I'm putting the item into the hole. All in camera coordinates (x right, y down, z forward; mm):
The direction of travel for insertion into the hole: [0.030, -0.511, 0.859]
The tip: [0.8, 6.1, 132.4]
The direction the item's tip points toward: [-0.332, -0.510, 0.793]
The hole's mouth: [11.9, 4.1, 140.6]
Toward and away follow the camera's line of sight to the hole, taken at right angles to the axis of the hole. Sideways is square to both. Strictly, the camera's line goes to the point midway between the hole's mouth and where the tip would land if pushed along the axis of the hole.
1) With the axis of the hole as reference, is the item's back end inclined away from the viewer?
yes
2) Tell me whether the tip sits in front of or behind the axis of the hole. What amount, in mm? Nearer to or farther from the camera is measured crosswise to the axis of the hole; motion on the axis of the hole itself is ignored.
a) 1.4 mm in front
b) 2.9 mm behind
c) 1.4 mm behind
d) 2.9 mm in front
d
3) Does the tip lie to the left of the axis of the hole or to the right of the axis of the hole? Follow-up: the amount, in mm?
10.8 mm left
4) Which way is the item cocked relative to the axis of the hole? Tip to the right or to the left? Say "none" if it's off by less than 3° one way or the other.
left
